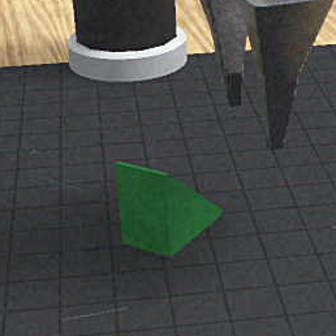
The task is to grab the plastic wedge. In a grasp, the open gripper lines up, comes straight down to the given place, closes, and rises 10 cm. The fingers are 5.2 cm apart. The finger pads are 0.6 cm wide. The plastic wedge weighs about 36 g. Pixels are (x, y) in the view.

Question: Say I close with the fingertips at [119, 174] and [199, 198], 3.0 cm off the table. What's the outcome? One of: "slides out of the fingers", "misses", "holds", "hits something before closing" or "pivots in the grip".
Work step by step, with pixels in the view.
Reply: Way in: clear.
The fingers overlap it by 0.8 cm from their tips.
Width at the pads: 3.0 cm
Once gripped, the pads press on it head-on.
Weight: about 36 g
Center of mass: [164, 207], 0.3 cm horizontally from the middle of where it's gripped
The pads can hold that.
Answer: holds
